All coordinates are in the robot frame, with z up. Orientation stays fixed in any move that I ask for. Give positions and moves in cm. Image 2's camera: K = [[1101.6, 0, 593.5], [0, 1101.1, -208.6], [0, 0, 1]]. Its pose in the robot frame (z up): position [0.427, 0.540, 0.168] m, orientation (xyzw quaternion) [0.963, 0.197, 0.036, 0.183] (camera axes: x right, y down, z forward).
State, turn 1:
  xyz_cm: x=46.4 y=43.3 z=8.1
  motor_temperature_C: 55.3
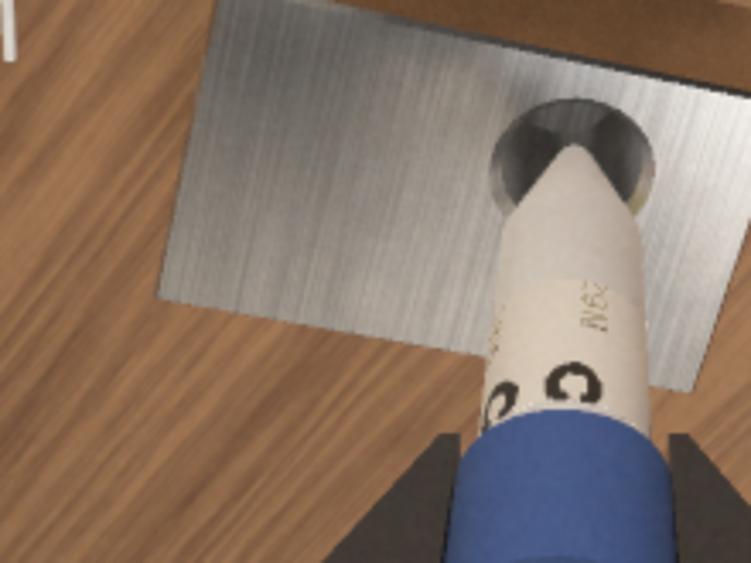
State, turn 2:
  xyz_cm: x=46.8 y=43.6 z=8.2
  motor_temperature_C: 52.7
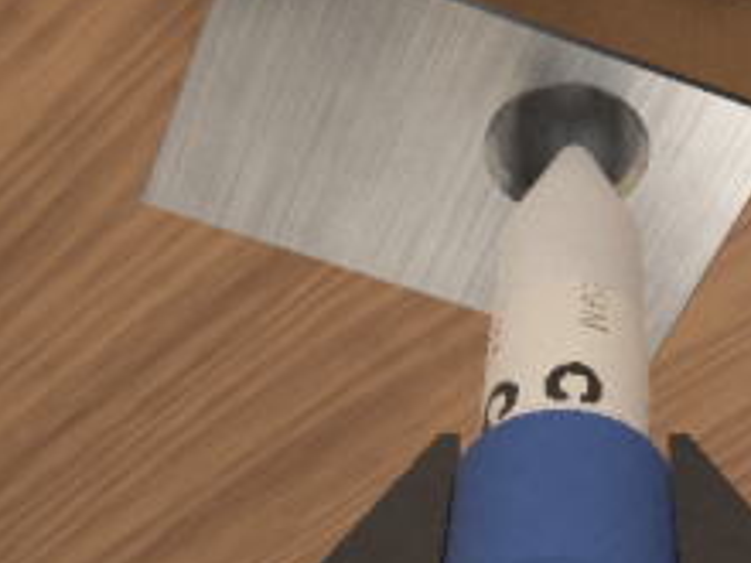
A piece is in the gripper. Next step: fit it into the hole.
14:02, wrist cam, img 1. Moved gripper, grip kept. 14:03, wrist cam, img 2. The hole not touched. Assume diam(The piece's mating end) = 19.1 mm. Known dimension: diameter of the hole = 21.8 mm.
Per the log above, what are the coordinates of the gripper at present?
x=46.8 y=43.6 z=8.2
